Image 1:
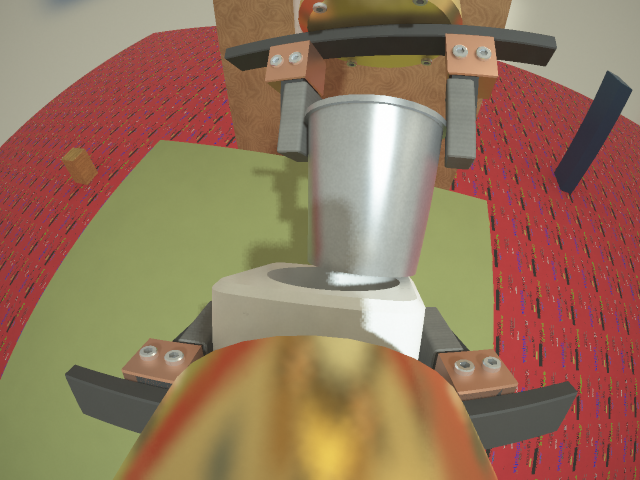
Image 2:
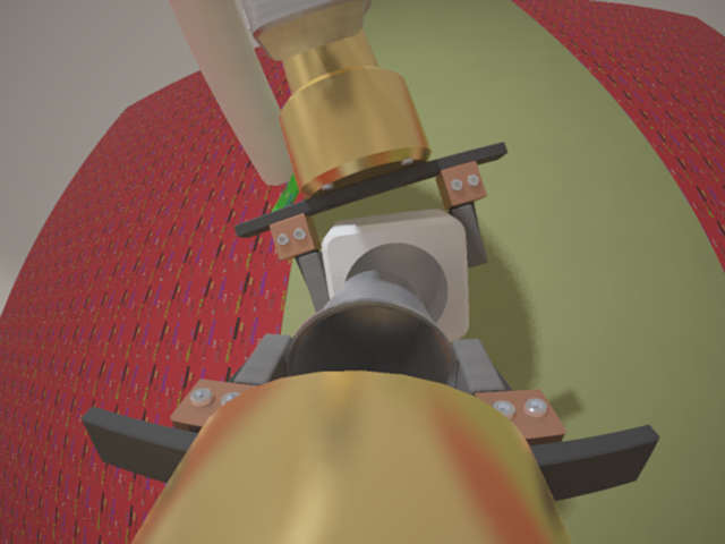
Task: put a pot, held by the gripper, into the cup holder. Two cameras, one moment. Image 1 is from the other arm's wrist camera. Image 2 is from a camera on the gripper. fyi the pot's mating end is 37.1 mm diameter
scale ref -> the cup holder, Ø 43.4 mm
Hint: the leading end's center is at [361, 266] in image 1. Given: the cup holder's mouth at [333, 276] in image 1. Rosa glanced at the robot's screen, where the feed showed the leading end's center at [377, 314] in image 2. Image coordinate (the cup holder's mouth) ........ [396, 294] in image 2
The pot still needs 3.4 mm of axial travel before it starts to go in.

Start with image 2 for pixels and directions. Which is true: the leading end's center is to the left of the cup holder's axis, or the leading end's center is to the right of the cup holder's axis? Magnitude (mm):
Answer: 8 mm left
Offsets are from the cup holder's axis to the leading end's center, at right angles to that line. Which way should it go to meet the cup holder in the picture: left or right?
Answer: Right
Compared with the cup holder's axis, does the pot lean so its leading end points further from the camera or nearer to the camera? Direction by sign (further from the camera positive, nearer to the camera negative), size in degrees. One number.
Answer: 0.4
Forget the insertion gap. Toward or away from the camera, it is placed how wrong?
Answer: Too far away from the camera
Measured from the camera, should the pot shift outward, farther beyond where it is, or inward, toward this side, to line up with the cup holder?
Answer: Inward
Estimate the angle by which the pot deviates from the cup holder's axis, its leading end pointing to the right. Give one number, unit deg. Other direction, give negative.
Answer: 2.6
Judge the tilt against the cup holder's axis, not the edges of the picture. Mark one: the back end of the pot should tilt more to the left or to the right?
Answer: right
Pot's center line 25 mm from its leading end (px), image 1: [369, 193]
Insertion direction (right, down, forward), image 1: [-0.06, 1.00, 0.05]
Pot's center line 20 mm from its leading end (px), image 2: [374, 336]
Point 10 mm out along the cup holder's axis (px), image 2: [397, 303]
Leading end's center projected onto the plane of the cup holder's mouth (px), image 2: [377, 310]
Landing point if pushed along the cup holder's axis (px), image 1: [361, 276]
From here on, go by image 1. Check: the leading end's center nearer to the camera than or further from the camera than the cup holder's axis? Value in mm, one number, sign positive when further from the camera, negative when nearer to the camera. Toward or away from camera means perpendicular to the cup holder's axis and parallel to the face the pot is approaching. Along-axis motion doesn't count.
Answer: 5
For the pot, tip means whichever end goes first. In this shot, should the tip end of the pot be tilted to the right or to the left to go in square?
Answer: It should be tilted to the right.
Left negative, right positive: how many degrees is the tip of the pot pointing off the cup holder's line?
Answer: -2.5°
